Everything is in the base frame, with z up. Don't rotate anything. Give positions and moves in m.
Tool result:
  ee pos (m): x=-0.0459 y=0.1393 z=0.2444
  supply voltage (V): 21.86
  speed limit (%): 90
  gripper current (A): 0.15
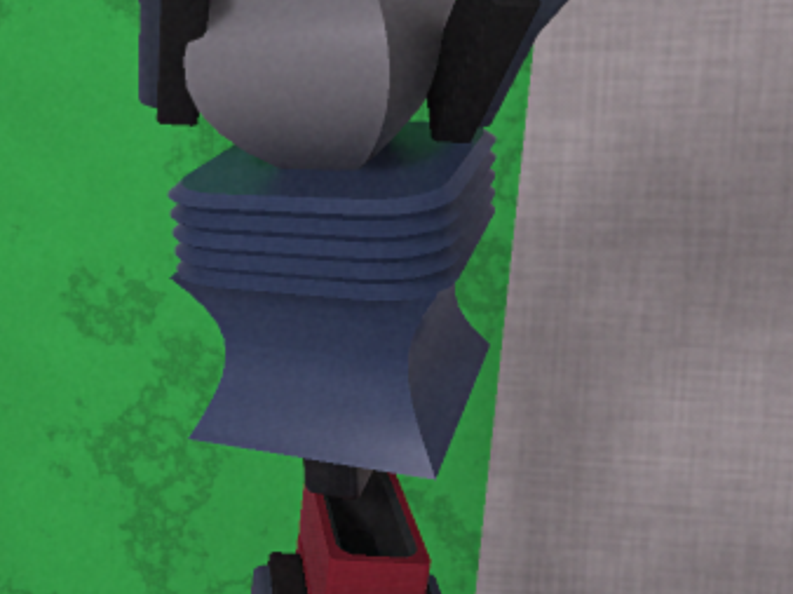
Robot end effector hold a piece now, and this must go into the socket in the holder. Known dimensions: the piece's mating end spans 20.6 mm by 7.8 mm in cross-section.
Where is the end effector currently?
x=-0.0459 y=0.1393 z=0.2444
